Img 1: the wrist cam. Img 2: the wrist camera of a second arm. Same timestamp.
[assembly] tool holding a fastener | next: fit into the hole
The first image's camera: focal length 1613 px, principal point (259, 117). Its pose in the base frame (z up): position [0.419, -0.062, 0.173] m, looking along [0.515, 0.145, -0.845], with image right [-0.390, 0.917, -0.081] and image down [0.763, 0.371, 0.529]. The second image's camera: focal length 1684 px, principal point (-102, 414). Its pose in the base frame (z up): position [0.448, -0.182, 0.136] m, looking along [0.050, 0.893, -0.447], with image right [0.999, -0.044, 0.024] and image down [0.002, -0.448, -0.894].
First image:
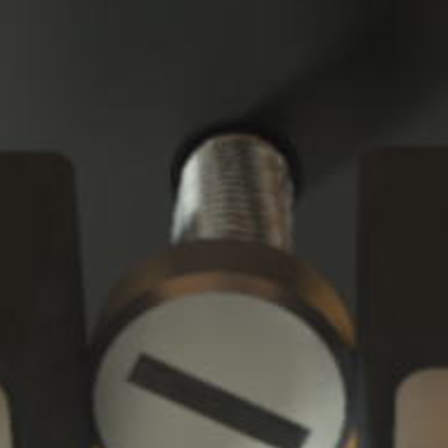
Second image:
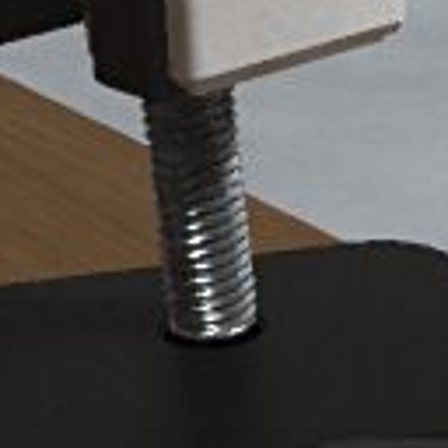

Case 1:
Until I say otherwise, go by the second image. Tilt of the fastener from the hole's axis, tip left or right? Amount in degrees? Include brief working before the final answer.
Tip at (212, 321)
20 mm back along its center line: (188, 108)
If it were straight, that would be at (200, 103)
The difference has a component of 12.6 px left
At about 12.1 px/mm, that's 12.6 / 12.1 = 1.0 mm
Its rear end leans asin(1.0 / 20) = 3° that way, so its tip points right
=> 3° right
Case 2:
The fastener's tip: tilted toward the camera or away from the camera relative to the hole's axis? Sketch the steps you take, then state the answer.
If it were straight, the fastener would be seen about 66° from end-on
It's seen about 63° from end-on
Its rear end leans 66 - 63 = 3° toward the camera, so its tip points away from the camera
=> away
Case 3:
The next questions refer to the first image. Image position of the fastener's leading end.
(236, 182)
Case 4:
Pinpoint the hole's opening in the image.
(236, 178)
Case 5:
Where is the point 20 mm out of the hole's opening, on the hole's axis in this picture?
(229, 321)
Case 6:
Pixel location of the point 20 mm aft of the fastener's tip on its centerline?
(227, 307)
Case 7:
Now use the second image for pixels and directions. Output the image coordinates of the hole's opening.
(211, 326)
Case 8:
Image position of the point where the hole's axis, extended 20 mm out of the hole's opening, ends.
(199, 108)
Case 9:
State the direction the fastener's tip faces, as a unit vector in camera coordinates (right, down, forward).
[0.19, 0.86, 0.47]
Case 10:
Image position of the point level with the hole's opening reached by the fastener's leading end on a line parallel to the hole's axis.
(213, 325)
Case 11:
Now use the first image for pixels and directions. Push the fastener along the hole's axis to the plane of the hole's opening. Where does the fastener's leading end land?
(236, 180)
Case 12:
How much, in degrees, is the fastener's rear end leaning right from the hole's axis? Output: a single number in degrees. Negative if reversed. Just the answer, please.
-1
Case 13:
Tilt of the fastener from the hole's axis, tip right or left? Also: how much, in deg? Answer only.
1° right
